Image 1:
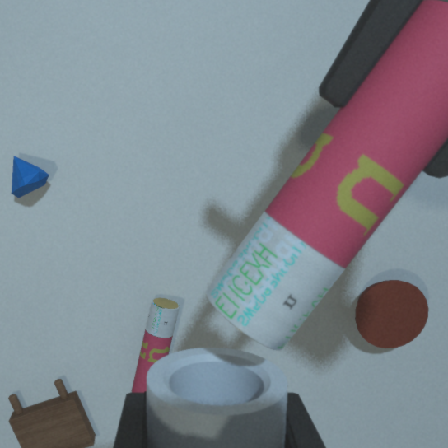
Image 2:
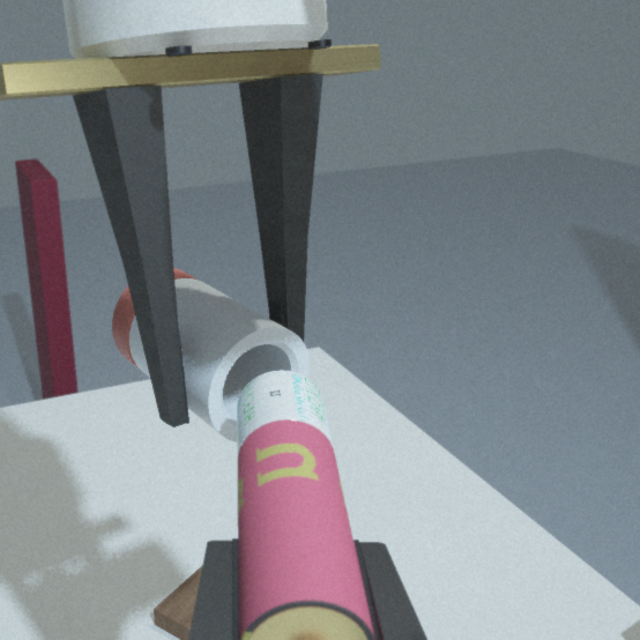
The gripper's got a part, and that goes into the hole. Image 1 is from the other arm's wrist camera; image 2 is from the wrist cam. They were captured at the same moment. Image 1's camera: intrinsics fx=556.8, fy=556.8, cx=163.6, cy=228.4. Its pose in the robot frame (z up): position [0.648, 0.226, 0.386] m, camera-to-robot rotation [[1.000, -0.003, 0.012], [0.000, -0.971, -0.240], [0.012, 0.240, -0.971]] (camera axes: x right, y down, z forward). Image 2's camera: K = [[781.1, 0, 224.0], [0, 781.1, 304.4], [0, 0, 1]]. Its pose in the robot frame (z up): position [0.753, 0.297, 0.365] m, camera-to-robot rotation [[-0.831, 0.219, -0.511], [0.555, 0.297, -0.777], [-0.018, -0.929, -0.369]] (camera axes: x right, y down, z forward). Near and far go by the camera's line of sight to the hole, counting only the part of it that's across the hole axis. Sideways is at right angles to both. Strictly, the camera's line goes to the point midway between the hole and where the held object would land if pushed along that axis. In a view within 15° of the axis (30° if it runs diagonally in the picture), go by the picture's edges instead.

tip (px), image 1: [243, 320]
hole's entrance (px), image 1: [216, 377]
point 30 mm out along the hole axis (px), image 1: [219, 233]
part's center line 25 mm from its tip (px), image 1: [321, 216]
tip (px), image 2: [280, 408]
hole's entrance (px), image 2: [261, 386]
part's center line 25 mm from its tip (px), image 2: [288, 478]
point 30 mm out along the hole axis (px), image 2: [351, 446]
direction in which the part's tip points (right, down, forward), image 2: [0.01, -0.38, 0.92]
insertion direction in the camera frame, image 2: [-0.56, -0.32, 0.77]
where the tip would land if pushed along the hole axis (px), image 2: [244, 383]
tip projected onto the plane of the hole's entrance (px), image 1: [241, 382]
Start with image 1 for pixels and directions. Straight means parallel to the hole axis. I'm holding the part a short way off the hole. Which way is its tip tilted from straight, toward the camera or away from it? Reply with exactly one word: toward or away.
toward
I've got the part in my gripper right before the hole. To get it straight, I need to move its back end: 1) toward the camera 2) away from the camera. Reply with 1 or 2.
1
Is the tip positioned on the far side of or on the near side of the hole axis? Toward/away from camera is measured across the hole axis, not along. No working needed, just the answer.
near side
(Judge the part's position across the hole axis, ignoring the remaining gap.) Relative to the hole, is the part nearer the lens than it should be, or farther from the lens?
Nearer
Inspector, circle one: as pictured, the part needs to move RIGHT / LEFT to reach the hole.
Left
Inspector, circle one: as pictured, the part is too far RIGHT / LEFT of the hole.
Right
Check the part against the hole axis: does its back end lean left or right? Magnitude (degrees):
right, 34°
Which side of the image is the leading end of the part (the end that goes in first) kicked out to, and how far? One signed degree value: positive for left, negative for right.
34°
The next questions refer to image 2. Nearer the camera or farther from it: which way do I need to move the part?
Farther from it.
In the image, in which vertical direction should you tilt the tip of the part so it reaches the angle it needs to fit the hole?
Down
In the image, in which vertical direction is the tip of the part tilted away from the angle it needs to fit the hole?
Up
